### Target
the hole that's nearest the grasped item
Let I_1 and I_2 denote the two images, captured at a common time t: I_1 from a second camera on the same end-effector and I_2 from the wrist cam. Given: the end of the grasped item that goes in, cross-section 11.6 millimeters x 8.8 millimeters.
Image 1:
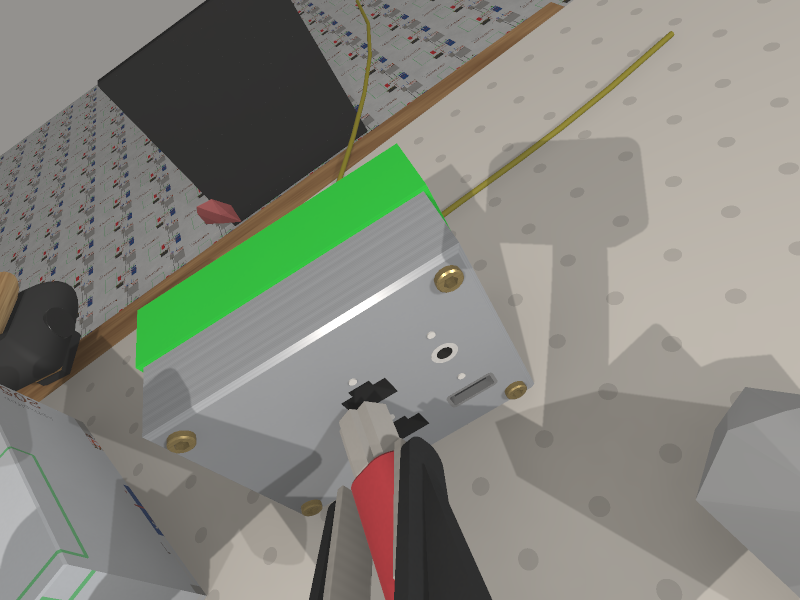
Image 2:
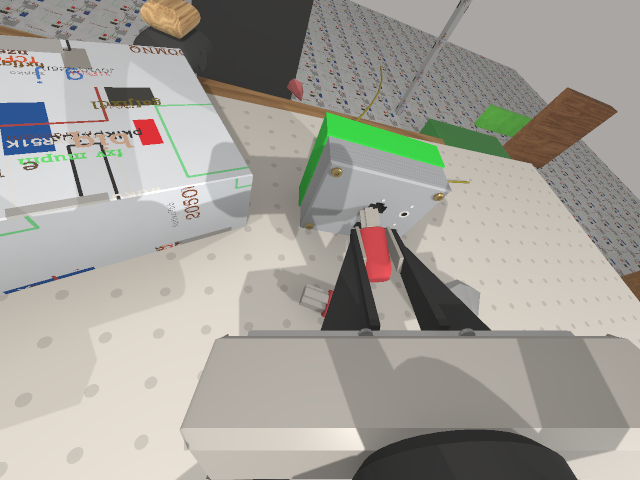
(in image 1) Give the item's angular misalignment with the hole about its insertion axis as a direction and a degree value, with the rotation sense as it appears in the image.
anticlockwise 28 deg

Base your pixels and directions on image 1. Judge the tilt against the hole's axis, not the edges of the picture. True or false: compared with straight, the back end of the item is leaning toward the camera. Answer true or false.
false

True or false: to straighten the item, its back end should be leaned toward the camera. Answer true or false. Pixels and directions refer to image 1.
true

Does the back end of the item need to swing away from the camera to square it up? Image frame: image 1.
No

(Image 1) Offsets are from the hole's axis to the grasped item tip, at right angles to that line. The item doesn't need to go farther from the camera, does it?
No, it doesn't.

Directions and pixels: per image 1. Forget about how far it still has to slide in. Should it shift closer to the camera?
Yes

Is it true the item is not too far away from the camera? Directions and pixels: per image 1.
No

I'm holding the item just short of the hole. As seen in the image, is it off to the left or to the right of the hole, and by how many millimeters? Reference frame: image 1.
To the left, 3.3 mm

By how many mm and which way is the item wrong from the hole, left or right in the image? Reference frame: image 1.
3.3 mm left
